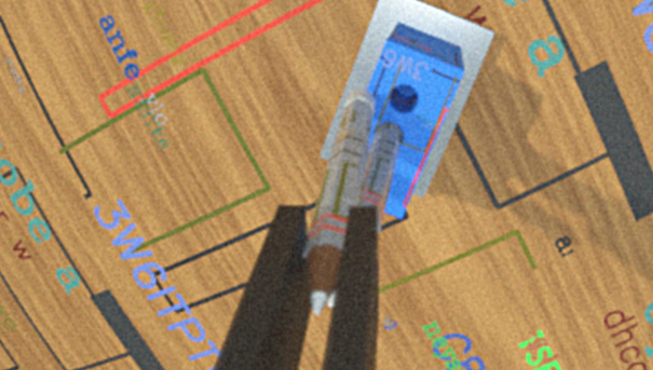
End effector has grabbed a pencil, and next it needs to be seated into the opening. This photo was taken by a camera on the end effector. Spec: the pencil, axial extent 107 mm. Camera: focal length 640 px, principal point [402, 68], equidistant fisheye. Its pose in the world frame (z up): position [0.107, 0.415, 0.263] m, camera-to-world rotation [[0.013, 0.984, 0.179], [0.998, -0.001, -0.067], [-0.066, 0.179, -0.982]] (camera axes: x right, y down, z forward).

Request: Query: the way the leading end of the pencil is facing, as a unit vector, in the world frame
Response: [-0.06, -0.06, -1.00]

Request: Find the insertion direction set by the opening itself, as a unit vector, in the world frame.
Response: [0.00, 0.00, -1.00]

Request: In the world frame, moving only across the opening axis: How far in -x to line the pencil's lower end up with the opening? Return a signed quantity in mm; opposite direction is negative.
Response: -1

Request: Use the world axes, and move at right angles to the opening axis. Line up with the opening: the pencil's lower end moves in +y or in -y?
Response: +y

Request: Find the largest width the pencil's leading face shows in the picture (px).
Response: 22 px

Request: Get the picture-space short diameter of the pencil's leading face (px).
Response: 21 px

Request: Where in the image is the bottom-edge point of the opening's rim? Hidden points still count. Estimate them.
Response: [403, 113]

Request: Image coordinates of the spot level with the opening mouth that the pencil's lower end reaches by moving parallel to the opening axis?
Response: [364, 95]

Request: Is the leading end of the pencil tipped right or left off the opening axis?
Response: Left

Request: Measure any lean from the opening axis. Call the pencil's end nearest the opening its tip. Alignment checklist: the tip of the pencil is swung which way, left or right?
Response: left

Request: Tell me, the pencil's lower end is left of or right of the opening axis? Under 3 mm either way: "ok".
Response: Left

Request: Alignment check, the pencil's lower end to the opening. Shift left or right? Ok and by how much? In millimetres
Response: Right, 12 mm

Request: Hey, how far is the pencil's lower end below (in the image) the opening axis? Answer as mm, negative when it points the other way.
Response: -1

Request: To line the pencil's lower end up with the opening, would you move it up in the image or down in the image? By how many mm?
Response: Down, 1 mm

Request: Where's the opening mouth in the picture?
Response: [403, 99]

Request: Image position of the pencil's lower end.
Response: [360, 101]

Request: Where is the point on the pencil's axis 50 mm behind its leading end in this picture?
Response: [347, 165]

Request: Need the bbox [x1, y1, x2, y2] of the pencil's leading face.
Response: [349, 91, 371, 112]

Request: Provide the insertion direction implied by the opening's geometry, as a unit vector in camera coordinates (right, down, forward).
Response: [0.07, -0.18, 0.98]

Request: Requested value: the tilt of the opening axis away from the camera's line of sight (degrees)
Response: 14°

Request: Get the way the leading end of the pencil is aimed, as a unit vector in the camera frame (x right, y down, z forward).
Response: [0.00, -0.24, 0.97]

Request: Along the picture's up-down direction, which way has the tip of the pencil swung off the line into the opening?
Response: Upward

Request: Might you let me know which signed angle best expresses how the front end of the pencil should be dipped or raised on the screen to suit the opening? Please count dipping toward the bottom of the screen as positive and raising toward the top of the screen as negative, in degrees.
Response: +4°
